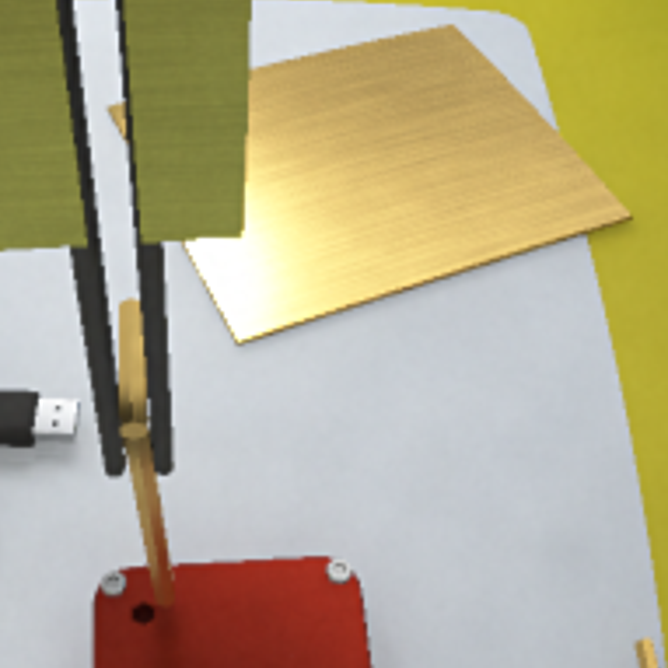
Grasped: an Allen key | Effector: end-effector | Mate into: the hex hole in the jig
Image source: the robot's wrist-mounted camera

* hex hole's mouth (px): [143, 612]
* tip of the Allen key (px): [165, 597]
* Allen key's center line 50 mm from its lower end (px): [147, 493]
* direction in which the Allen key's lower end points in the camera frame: [0.08, 0.56, 0.82]
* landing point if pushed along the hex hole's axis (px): [166, 607]
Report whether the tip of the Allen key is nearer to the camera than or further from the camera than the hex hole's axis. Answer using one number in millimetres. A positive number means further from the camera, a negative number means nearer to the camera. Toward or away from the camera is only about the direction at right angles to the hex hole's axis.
0
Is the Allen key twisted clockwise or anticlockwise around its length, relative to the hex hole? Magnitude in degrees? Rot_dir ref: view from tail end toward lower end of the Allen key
Can't tell exactly from this view: somewhere between 25° clockwise and 16° anticlockwise. A closer look or another angle would help.
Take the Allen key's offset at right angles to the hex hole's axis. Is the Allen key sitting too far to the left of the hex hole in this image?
No
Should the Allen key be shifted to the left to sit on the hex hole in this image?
Yes
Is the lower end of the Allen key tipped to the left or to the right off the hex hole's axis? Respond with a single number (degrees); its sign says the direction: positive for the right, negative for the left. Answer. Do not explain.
1
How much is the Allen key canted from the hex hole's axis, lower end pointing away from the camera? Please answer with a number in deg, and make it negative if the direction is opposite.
-1
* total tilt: 2°
